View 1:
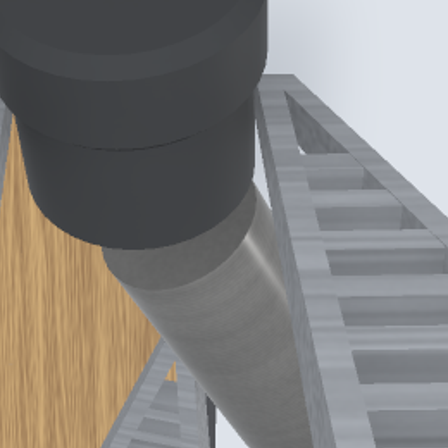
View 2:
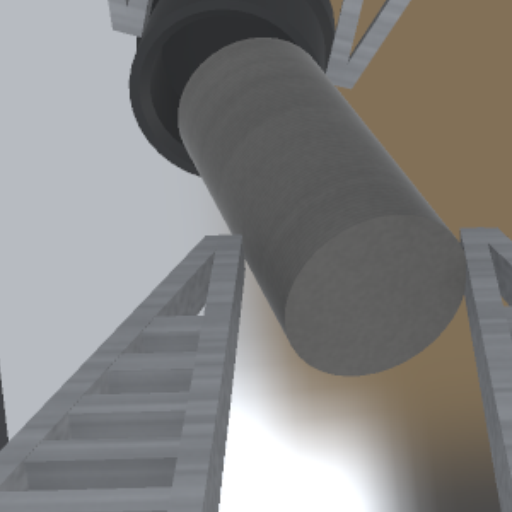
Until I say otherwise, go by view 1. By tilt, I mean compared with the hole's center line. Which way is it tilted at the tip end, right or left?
left

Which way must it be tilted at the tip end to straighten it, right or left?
right

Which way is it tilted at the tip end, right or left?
left

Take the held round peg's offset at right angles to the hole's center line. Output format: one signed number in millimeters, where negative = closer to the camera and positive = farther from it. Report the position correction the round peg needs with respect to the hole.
2

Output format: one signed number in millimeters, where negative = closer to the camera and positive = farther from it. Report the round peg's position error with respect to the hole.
-2

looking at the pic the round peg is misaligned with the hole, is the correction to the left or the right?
to the left
